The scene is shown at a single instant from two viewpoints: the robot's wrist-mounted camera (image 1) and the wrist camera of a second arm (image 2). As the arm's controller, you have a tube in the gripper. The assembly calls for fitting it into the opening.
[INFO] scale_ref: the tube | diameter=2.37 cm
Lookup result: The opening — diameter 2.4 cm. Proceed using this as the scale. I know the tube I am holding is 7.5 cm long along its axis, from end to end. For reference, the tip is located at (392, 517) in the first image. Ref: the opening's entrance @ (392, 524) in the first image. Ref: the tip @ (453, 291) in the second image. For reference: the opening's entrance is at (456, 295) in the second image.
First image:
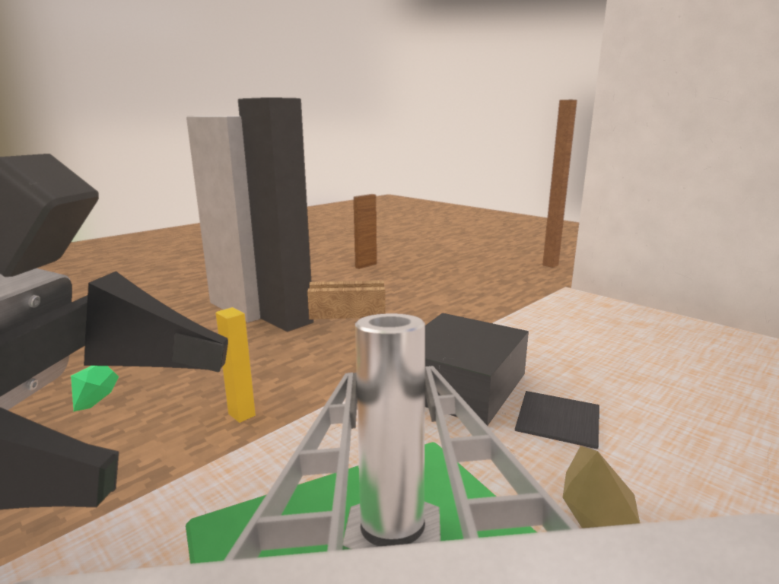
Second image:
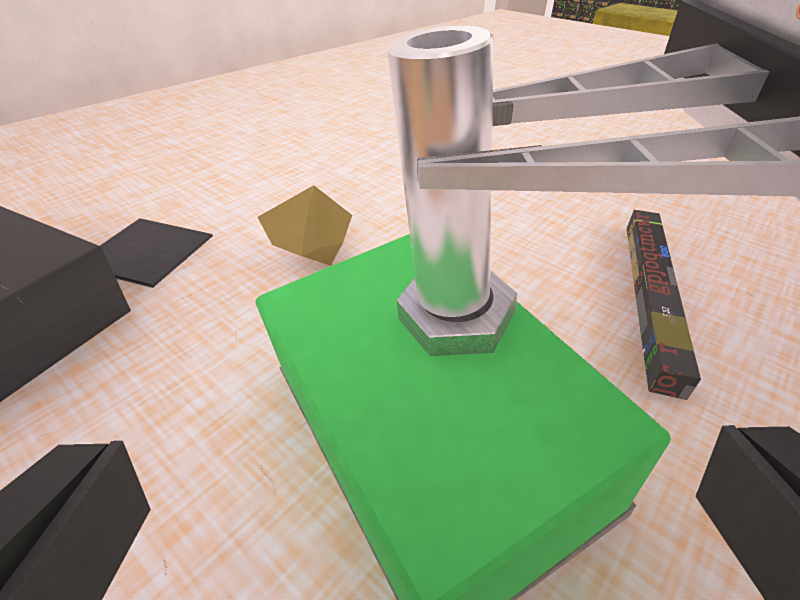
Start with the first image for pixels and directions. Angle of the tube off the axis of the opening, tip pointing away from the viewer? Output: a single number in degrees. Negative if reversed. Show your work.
Tip at (392, 517)
50 mm back along its center line: (390, 389)
If it were straight, that would be at (385, 392)
The difference has a component of 2.3 px away from the viewer
At about 1.23 px/mm, that's 2.3 / 1.23 = 1.9 mm
Its back end leans asin(1.9 / 50) = 2° that way, so its tip points toward the viewer
=> -2
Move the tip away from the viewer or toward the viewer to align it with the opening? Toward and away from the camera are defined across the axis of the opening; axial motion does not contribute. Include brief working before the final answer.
The first image: tip at (392, 517), opening at (392, 524)
The second image: tip at (453, 291), opening at (456, 295)
Let g be the gap along the axis, d the offset away from the first image's camera, and s the offset to the right in the first image
s ≈ 0.0 mm
In the first image it looks 2.4 mm out along the axis: 0.78 g + 0.62 d = 2.4
In the second image it looks -1.2 mm across the axis (right is positive): -0.98 d - 0.21 s = -1.2
Solving: g = 2.1 mm, d = 1.2 mm
=> toward
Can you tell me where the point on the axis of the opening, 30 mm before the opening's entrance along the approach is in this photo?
(388, 451)
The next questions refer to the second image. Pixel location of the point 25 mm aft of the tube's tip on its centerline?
(449, 227)
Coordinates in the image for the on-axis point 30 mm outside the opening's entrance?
(457, 219)
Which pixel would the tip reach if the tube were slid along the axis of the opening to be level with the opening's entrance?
(453, 296)
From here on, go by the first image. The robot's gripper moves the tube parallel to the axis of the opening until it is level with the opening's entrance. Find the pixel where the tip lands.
(392, 521)
